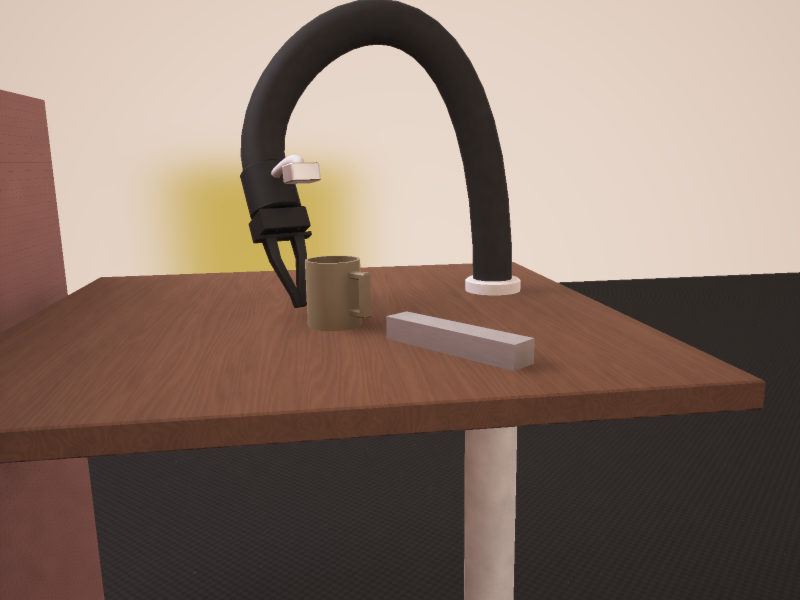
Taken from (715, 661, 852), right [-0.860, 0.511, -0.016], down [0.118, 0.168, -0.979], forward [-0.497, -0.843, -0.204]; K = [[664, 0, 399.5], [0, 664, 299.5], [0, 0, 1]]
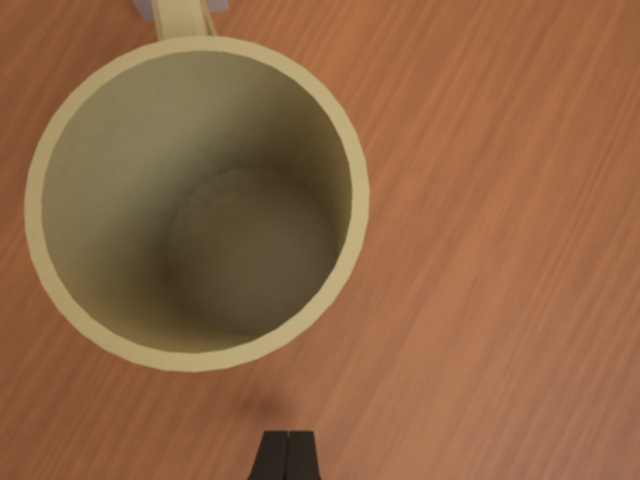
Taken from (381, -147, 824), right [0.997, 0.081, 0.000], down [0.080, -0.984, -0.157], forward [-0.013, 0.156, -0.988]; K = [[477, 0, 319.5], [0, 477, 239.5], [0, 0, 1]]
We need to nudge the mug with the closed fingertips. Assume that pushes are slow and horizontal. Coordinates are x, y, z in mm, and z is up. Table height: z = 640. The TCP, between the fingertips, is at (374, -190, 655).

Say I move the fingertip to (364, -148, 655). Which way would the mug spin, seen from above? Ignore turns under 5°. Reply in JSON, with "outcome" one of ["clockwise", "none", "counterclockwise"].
{"outcome": "none"}

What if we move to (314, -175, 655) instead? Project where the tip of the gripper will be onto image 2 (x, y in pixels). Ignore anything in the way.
(119, 380)

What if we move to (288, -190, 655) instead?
(35, 422)

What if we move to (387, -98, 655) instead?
(348, 180)
